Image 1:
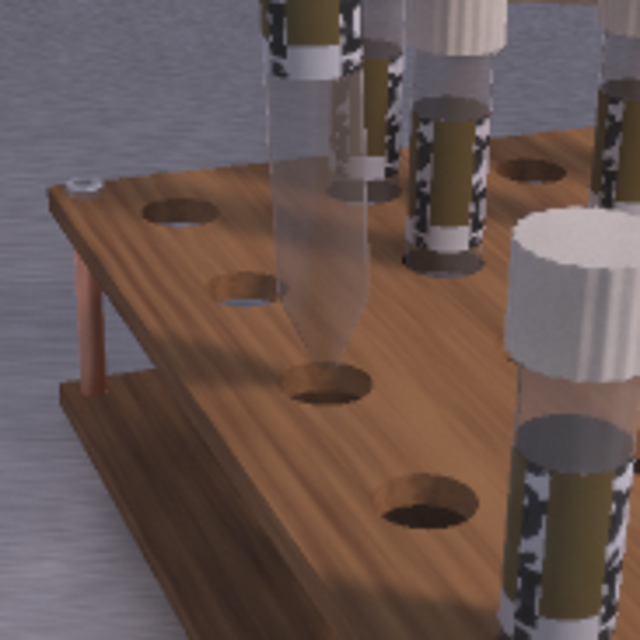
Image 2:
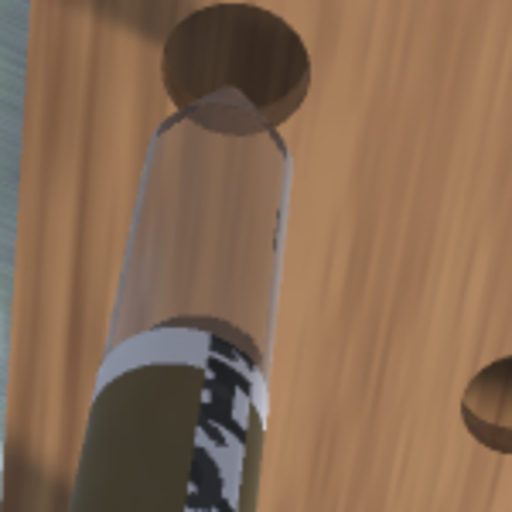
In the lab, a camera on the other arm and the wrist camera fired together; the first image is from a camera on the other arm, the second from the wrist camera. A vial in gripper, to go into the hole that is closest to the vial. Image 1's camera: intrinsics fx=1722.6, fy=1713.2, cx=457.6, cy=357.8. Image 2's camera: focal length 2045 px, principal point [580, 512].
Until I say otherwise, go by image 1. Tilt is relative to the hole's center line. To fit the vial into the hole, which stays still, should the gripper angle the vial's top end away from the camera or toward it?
Angle the top end 2 degrees away from the camera.
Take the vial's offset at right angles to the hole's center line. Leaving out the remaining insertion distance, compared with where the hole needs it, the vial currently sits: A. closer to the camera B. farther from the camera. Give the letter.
A
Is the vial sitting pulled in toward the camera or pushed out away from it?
Pulled in toward the camera, 1 mm.
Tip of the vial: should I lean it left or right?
Left.
